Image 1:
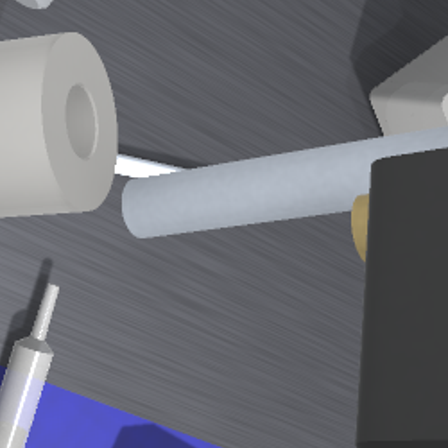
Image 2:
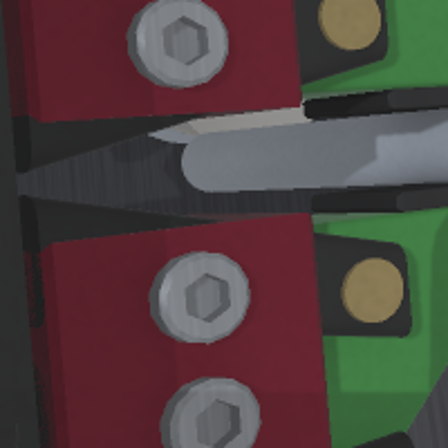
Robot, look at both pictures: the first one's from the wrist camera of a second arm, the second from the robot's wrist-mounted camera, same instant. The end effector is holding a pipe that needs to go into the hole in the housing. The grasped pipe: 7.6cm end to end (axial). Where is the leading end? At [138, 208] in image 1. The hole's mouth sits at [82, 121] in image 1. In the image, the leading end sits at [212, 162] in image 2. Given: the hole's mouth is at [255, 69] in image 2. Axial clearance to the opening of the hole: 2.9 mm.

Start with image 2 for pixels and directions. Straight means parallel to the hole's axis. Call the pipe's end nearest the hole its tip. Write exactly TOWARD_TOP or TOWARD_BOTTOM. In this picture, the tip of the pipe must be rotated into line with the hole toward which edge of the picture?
TOWARD_TOP

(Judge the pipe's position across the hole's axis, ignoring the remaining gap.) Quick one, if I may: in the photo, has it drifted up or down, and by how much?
Down, 11 mm

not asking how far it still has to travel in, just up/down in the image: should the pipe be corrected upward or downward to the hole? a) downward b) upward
b

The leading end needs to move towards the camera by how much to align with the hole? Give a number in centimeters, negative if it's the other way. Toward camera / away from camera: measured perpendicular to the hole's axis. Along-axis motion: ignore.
-0.2

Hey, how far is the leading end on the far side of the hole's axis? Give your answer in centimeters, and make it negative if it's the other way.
-0.2

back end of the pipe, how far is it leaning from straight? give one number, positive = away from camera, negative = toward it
-5°

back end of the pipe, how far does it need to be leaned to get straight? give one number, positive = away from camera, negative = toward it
+5°

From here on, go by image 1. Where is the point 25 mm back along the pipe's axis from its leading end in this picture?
[363, 174]

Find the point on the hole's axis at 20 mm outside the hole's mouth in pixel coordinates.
[276, 102]

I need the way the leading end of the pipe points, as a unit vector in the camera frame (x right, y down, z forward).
[-0.84, 0.16, 0.52]

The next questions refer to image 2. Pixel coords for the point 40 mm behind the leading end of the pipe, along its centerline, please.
[423, 147]

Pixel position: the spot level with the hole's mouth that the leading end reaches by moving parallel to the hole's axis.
[199, 157]

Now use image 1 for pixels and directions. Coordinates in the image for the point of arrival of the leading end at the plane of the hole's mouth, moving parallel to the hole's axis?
[113, 210]

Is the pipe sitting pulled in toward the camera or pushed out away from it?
Pushed out away from the camera, 6 mm.

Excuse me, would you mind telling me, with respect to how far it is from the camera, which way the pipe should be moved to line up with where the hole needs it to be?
Nearer the camera
